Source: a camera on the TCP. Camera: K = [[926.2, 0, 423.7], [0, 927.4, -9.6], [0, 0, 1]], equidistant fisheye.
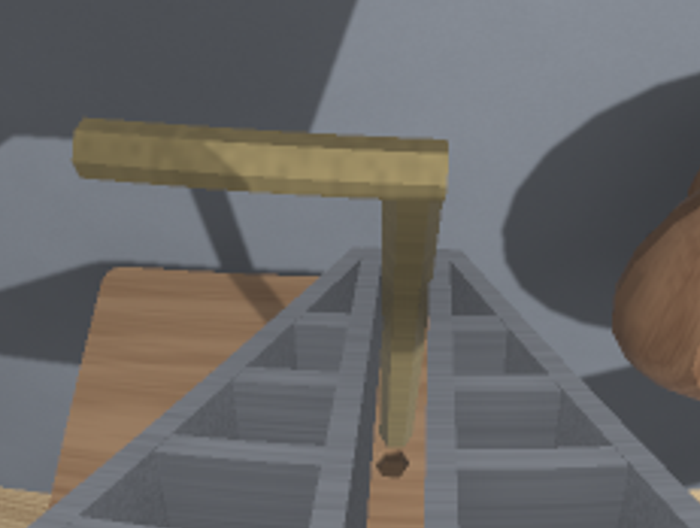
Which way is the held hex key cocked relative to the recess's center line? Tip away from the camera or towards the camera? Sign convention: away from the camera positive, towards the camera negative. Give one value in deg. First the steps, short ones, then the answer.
Tip at [395, 435]
50 mm back along its center line: [406, 283]
If it were straight, that would be at [384, 219]
The difference has a component of 62.0 px towards the camera
At about 9.21 px/mm, that's 62.0 / 9.21 = 6.7 mm
Its back end leans asin(6.7 / 50) = 8° that way, so its tip points away from the camera
=> 8
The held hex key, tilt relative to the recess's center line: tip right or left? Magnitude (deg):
left, 2°
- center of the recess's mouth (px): [391, 463]
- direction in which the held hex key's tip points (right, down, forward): [-0.05, 0.68, 0.73]
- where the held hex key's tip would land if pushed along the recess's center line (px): [397, 463]
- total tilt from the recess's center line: 8°
